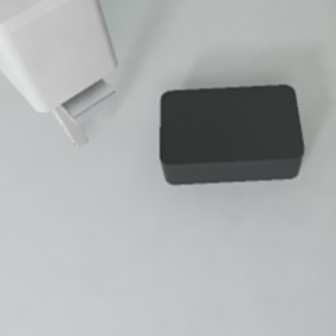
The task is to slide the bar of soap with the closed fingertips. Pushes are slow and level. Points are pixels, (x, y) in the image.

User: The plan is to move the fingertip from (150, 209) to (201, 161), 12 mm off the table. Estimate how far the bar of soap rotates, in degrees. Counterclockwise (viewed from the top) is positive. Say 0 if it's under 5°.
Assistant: -12
